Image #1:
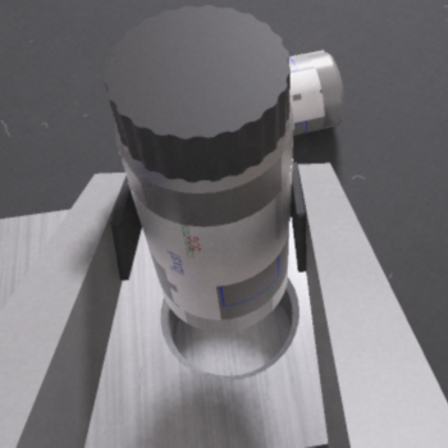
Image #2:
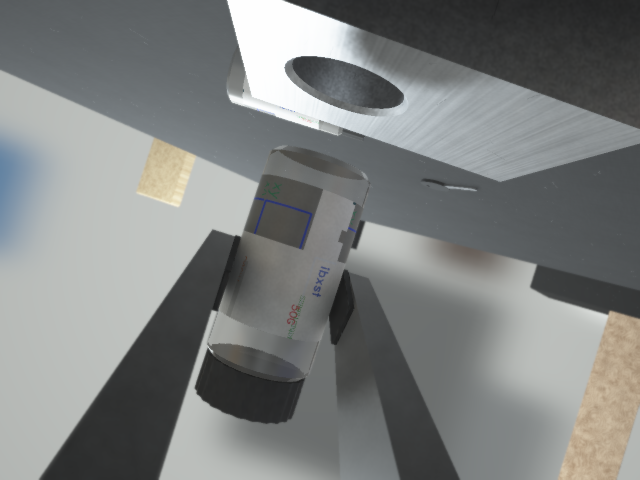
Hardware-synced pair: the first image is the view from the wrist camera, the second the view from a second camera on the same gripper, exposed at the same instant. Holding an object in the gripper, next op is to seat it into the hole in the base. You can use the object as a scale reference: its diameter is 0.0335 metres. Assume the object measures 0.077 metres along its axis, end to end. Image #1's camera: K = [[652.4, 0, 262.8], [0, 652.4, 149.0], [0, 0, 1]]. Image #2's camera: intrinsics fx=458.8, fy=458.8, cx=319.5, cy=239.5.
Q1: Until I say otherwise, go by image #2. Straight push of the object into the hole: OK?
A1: Yes. It's lined up and straight, so slide it straight in.
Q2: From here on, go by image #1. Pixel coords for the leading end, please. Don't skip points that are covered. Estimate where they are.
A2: (224, 274)
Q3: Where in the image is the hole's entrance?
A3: (230, 310)
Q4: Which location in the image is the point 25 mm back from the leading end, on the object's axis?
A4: (218, 225)
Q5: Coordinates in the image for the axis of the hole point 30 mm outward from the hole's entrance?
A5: (223, 262)
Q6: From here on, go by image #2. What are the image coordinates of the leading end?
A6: (322, 163)
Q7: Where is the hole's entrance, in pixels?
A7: (345, 89)
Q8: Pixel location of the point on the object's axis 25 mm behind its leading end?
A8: (297, 238)
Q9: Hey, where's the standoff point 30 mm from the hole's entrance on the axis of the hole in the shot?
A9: (316, 178)
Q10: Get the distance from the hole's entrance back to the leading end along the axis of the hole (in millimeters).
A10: 25
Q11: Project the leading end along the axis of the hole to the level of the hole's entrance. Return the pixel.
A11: (346, 88)
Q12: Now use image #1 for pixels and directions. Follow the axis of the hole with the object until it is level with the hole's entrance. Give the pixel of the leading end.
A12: (230, 314)
